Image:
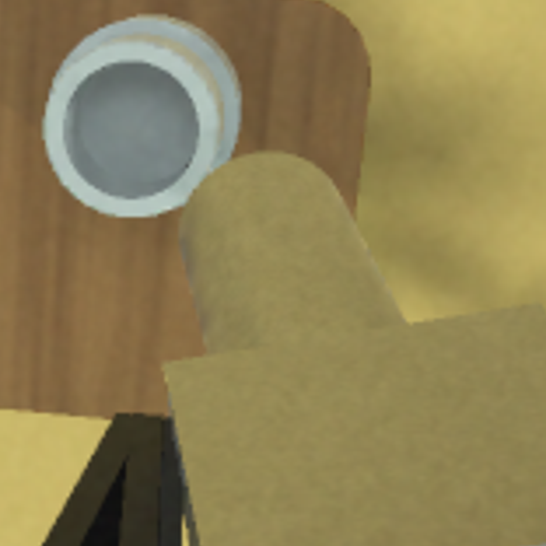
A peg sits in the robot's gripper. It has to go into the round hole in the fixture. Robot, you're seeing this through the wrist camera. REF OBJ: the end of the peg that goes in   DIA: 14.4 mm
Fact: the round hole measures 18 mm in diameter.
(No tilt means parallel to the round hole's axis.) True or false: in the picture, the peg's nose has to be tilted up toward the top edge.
False
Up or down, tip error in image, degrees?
Up 14.0°
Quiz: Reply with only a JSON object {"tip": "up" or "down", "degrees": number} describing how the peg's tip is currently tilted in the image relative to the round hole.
{"tip": "up", "degrees": 14.0}
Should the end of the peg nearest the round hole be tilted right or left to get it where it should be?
right
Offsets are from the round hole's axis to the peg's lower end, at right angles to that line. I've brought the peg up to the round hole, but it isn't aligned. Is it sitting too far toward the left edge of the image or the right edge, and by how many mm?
The right edge, 18 mm
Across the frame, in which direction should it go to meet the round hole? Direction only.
left
